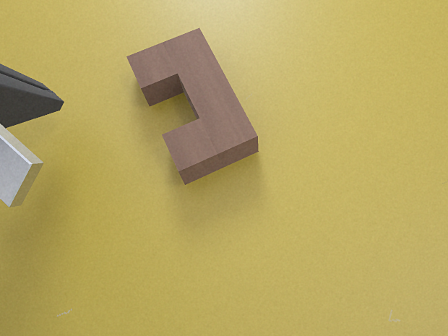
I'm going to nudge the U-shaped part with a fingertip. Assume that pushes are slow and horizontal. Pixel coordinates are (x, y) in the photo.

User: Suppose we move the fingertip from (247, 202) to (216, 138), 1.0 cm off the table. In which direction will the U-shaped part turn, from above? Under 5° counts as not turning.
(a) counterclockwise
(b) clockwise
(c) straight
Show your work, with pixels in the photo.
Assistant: In the photo, it goes mostly up.
The center of mass is at (197, 102).
The push's line passes through the center of mass.
Pushing up, through the center of mass, slides it with almost no turn.
Answer: c
